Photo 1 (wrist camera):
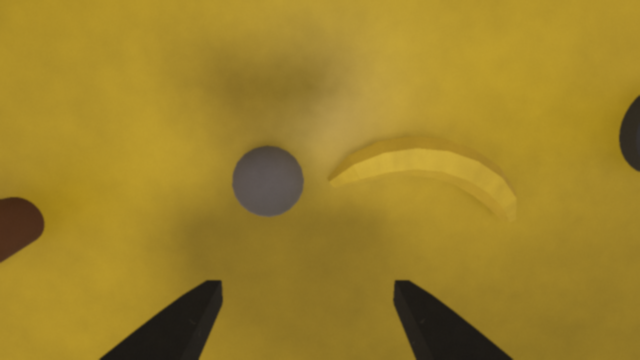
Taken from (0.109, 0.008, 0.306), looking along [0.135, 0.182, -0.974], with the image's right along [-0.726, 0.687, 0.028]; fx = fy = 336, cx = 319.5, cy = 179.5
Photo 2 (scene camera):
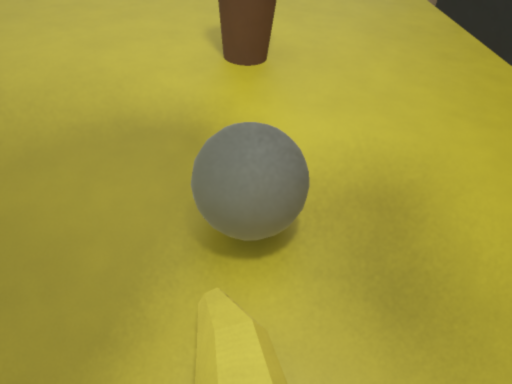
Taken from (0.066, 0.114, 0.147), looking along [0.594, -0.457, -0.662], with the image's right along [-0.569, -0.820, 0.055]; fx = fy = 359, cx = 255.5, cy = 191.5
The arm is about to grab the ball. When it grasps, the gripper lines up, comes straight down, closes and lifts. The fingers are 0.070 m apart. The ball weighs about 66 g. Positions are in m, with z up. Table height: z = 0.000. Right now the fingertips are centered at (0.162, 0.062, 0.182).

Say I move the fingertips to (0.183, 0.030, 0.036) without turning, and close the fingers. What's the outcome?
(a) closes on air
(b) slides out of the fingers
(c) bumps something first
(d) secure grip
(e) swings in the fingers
d

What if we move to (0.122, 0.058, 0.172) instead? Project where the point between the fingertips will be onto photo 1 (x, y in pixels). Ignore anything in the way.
(370, 212)

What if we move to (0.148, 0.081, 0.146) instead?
(354, 259)

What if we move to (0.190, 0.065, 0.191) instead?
(261, 353)

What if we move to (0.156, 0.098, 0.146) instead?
(364, 290)
